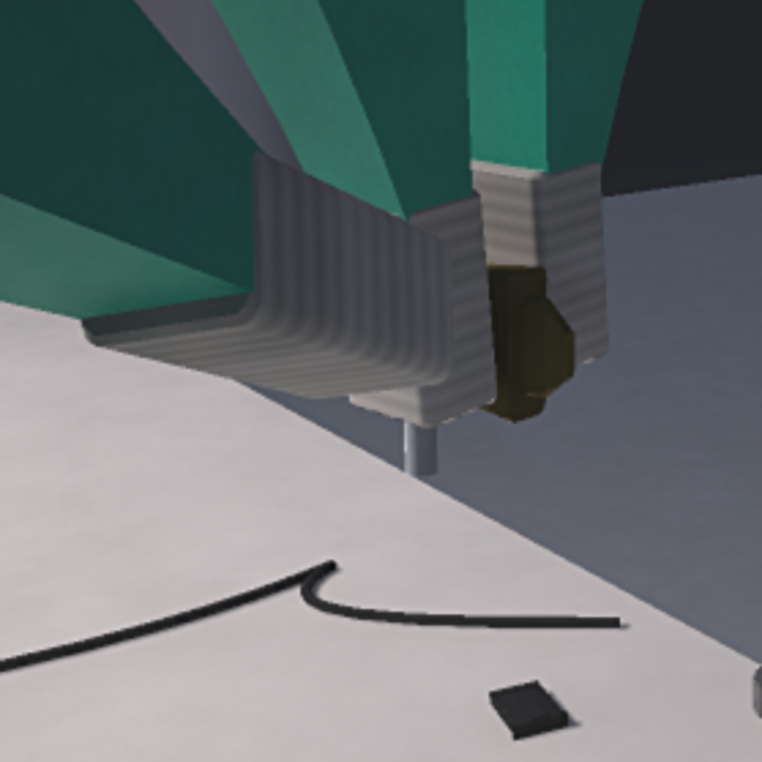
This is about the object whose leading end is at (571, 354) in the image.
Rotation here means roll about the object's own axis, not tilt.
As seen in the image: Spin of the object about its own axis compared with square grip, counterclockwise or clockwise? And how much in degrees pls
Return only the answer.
6.3° clockwise
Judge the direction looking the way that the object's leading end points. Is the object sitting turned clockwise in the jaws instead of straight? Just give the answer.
no
